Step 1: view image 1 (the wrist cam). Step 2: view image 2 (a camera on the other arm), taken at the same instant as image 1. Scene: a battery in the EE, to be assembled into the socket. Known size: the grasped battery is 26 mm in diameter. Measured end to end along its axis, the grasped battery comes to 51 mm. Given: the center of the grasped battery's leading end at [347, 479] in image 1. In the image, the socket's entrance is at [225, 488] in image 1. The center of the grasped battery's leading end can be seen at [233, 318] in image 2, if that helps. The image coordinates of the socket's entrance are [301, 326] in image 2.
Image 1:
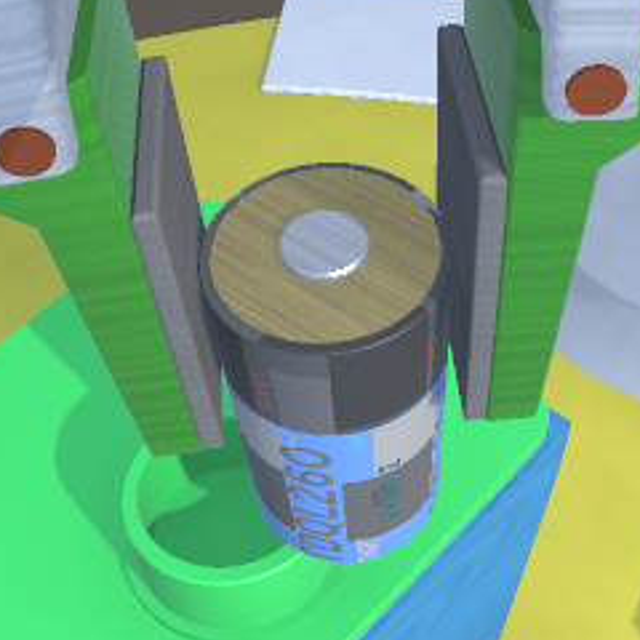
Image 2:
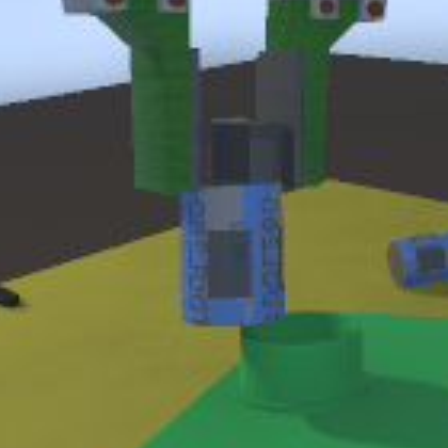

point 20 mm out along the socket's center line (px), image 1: [208, 405]
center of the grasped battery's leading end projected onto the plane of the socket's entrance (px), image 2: [233, 335]
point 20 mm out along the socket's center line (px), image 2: [300, 251]
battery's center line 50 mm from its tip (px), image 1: [324, 249]
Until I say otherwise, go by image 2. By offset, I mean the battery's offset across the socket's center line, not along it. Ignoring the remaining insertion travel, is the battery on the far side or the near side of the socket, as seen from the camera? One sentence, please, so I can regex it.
It is on the near side.
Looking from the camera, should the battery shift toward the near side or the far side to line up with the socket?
Far side
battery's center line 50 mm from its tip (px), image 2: [230, 122]
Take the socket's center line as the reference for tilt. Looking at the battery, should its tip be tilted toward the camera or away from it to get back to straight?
away
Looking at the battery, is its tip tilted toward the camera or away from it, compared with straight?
toward
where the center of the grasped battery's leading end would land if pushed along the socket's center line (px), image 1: [348, 496]
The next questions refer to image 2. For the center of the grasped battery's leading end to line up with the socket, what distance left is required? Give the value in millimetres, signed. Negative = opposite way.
-17.5
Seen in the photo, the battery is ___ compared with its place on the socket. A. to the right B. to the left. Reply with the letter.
B
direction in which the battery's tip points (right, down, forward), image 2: [0.03, 1.00, -0.06]
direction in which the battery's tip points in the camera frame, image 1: [0.05, 0.37, 0.93]
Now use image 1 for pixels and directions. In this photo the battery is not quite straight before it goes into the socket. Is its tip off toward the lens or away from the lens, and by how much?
Away from the lens, 6°
